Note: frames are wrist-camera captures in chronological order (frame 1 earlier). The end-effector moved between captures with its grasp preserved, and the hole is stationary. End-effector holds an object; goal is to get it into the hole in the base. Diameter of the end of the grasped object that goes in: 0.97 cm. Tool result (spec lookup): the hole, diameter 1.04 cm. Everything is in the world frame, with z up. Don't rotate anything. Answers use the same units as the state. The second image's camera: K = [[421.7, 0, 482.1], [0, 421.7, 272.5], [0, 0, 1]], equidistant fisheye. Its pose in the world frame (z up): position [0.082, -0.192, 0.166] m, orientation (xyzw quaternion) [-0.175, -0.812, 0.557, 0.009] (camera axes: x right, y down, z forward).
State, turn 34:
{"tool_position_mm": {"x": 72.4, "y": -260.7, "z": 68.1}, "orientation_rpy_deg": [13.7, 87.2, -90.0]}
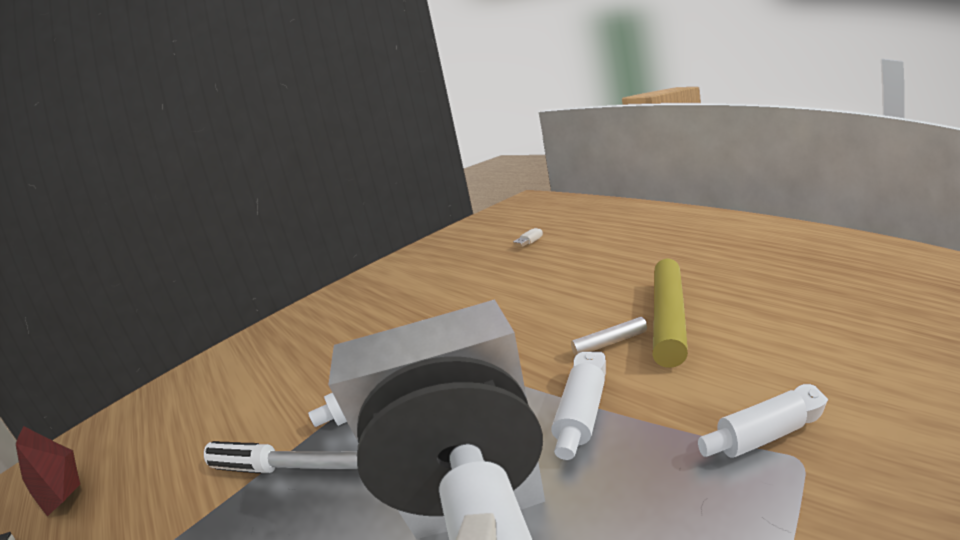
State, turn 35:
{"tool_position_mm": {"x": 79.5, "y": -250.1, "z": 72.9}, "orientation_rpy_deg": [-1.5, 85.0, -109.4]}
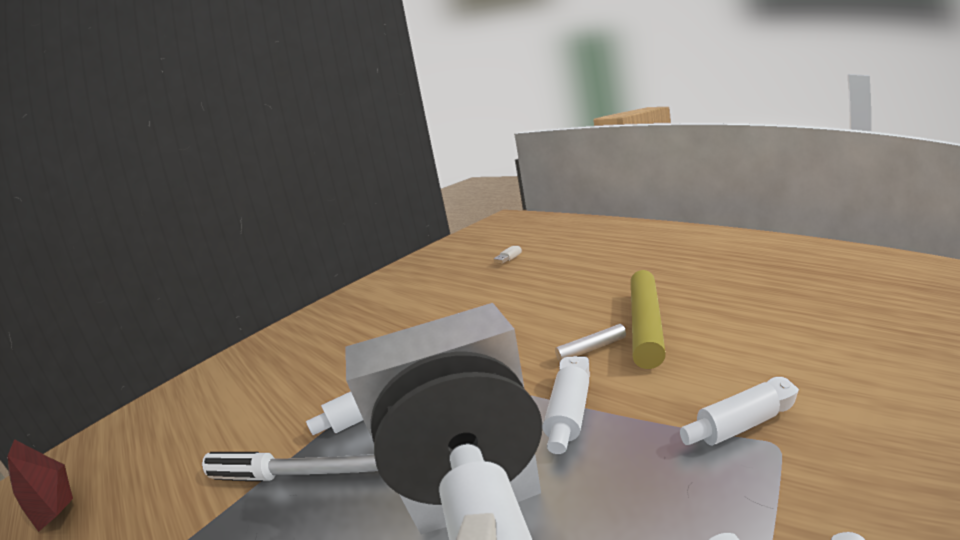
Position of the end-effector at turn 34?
{"x": 72.4, "y": -260.7, "z": 68.1}
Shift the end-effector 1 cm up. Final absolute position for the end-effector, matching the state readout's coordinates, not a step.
{"x": 79.5, "y": -250.1, "z": 82.9}
